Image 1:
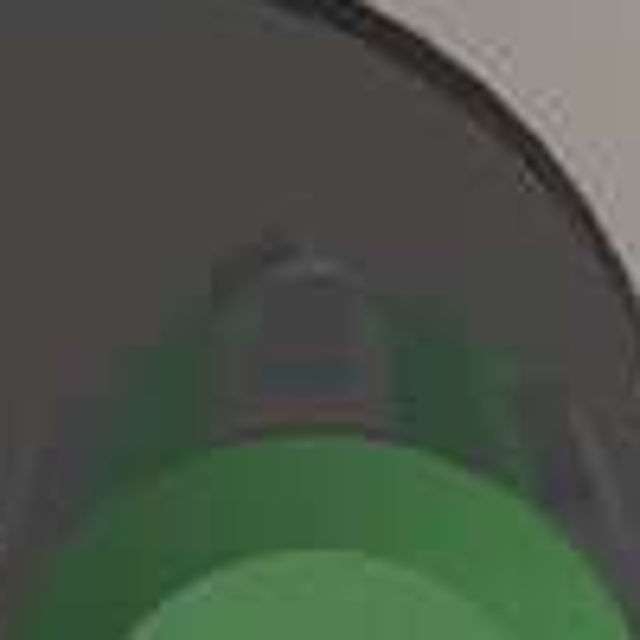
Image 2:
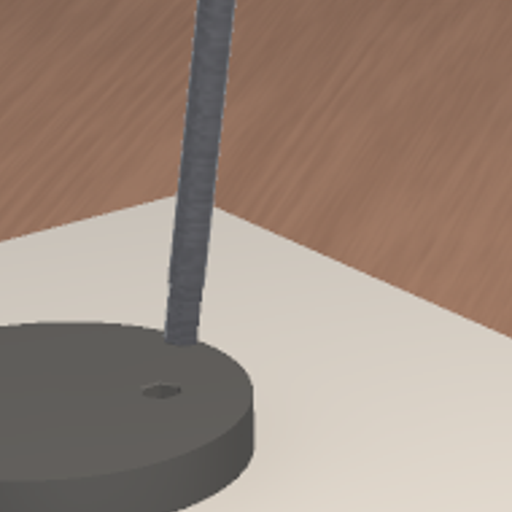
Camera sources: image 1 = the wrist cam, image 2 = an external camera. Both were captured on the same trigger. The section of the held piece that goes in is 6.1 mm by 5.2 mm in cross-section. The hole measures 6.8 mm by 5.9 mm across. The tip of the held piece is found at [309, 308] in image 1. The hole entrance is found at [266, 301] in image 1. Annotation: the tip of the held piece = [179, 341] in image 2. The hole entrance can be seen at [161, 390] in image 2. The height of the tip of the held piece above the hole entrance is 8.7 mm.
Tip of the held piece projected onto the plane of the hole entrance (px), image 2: [181, 391]
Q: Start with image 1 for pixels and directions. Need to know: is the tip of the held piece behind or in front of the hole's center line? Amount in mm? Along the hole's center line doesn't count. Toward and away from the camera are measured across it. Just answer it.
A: In front, 2.5 mm
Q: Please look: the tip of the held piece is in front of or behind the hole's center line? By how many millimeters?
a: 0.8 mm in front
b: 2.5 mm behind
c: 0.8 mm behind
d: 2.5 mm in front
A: d
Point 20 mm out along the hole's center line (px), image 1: [249, 415]
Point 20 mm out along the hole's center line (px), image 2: [156, 275]
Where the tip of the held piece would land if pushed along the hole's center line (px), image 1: [315, 262]
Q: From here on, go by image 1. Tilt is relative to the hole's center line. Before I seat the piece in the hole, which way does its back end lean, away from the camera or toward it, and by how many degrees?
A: Toward the camera, by 9 degrees.
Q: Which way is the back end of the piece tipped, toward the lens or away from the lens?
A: Toward the lens
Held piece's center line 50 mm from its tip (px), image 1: [312, 477]
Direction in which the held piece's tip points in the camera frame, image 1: [0.01, -0.16, 0.99]
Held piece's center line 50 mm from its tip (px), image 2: [212, 42]
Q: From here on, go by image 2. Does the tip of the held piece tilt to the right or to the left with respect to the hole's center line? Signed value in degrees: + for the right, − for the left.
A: -8
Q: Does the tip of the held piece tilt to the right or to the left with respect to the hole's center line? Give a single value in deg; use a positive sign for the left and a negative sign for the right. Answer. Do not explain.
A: 8
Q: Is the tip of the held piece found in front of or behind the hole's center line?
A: In front
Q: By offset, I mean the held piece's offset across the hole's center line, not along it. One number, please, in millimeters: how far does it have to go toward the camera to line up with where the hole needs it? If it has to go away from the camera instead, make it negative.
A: -0.7 mm
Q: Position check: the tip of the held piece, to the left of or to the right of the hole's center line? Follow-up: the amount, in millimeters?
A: Right, 3.4 mm
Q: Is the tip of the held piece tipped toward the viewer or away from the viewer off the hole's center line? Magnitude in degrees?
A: Toward, 4°
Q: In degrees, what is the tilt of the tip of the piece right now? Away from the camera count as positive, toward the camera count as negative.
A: -4°
